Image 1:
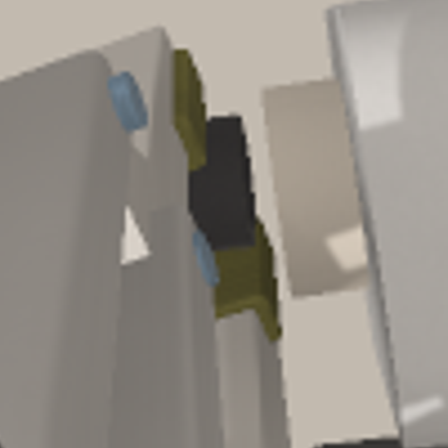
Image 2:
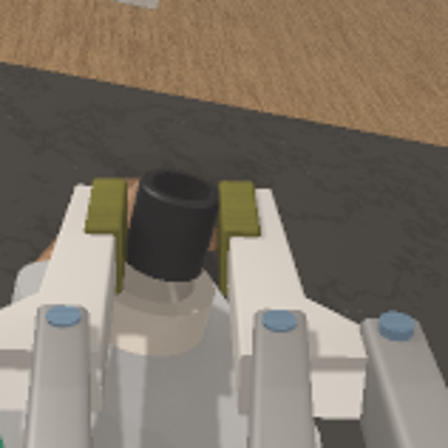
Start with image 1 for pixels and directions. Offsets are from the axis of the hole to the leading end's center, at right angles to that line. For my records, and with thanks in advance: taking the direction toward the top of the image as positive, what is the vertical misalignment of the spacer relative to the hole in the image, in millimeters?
+2 mm
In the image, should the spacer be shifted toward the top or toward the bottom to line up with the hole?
Toward the bottom
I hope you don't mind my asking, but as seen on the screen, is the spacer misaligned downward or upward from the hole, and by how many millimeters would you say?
Upward, 2 mm
